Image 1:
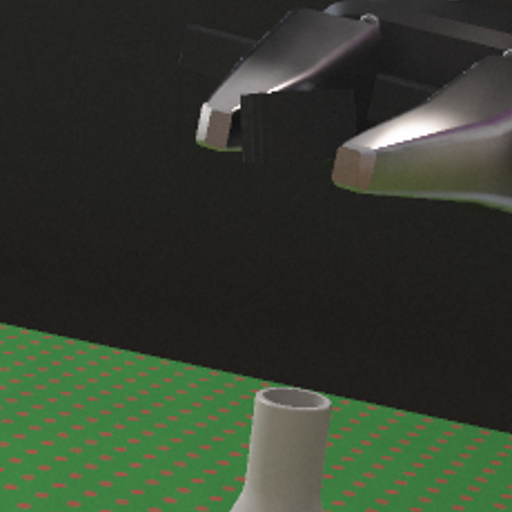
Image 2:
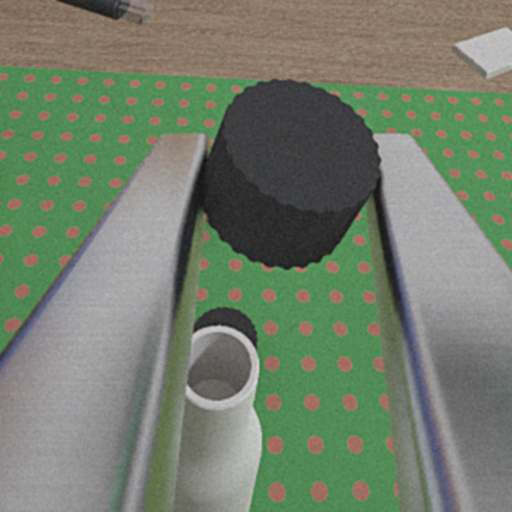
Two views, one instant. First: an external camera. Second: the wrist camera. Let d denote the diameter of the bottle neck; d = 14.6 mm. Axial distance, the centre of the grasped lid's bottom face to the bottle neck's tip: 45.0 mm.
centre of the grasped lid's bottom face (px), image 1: [298, 160]
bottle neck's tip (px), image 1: [293, 398]
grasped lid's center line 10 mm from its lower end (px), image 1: [297, 106]
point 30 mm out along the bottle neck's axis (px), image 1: [313, 244]
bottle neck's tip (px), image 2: [217, 364]
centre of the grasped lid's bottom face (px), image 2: [274, 197]
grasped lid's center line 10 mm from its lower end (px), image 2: [297, 152]
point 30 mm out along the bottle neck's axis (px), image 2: [229, 258]
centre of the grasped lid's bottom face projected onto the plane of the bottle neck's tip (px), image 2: [246, 370]
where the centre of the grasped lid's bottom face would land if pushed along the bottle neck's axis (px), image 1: [270, 391]
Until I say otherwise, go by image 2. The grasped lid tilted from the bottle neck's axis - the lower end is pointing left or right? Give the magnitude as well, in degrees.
left, 11.1°
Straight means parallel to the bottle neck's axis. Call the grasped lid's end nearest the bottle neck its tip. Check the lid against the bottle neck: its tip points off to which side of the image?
Left
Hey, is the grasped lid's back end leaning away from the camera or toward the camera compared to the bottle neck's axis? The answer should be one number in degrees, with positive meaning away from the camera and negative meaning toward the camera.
-2.9
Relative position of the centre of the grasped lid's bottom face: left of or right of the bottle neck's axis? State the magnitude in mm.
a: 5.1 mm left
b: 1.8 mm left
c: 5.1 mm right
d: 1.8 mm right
c
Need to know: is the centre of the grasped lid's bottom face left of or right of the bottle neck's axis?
right
